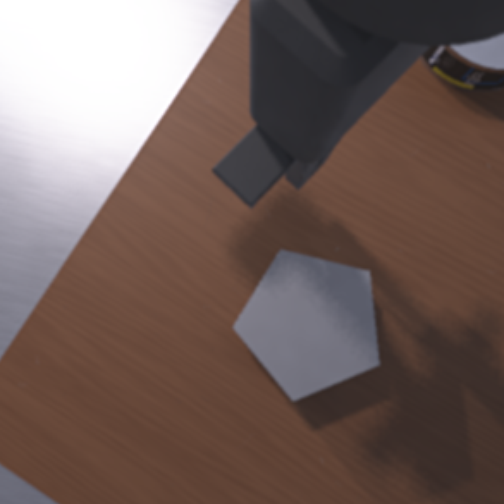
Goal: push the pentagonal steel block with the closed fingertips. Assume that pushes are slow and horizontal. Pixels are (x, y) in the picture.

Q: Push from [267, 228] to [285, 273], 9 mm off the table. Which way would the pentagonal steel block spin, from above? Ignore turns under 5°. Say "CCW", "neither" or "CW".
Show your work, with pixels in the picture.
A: In the picture, it goes mostly down.
The center of mass is at [307, 320].
The push's line passes through the center of mass.
Pushing down, through the center of mass, slides it with almost no turn.
Answer: neither
